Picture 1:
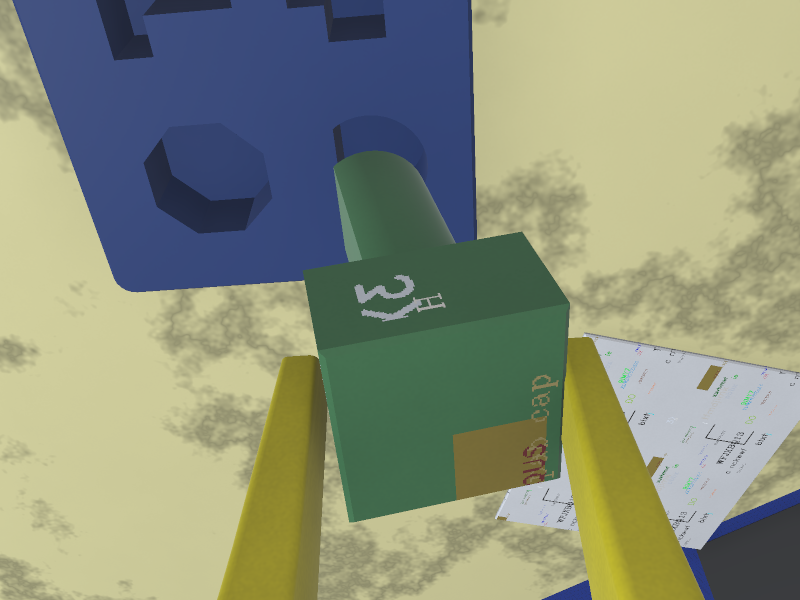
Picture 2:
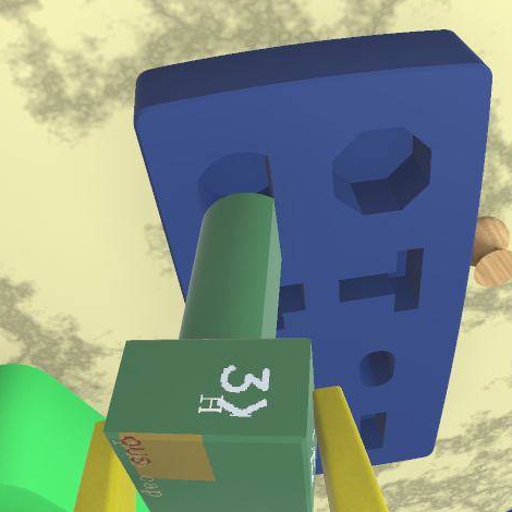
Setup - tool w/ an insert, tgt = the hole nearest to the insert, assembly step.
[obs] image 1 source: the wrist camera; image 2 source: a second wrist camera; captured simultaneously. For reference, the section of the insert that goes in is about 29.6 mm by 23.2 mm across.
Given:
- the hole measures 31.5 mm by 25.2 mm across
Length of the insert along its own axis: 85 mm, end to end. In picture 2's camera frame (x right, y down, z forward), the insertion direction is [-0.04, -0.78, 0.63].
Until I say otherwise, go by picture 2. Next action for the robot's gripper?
Tilt the insert's rear end 11.1 degrees right, pivoting on its tip. Then slide it straight in.
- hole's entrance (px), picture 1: (371, 168)
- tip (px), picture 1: (371, 203)
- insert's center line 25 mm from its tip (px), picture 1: (389, 252)
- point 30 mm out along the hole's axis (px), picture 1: (369, 223)
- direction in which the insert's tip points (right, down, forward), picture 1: [-0.19, -0.56, 0.80]
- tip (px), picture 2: (250, 231)
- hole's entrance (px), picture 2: (244, 192)
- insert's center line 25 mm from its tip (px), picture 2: (242, 290)
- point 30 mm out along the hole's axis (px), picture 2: (254, 251)
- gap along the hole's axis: 20.2 mm
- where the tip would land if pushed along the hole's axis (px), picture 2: (243, 193)
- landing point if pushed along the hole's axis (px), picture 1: (372, 168)
